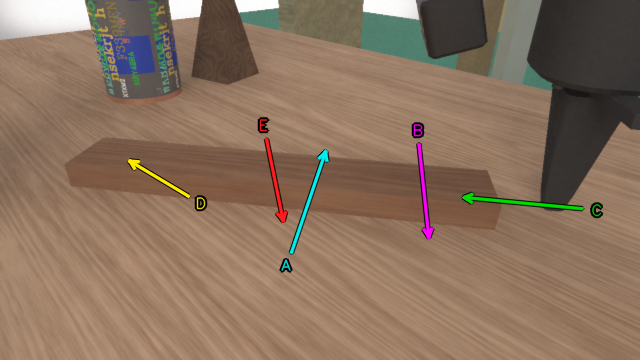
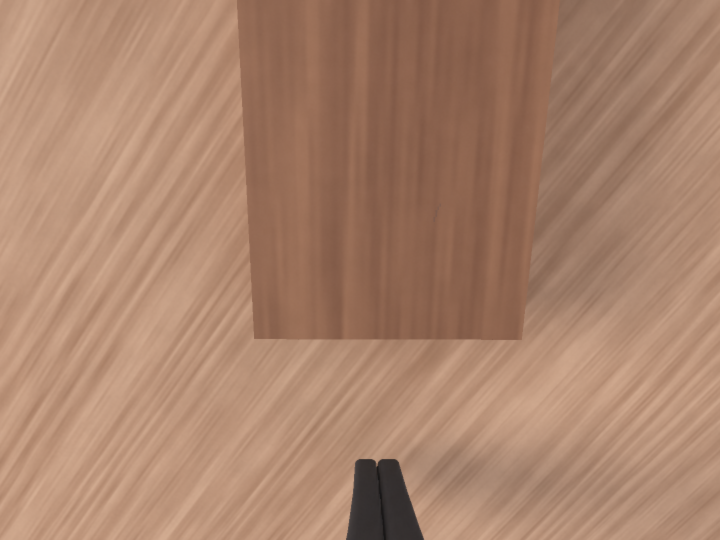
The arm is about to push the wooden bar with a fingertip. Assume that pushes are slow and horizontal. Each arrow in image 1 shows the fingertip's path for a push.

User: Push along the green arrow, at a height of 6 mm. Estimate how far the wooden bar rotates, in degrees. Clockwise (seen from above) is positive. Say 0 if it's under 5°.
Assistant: 0

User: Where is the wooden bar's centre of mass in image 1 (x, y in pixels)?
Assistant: (277, 178)
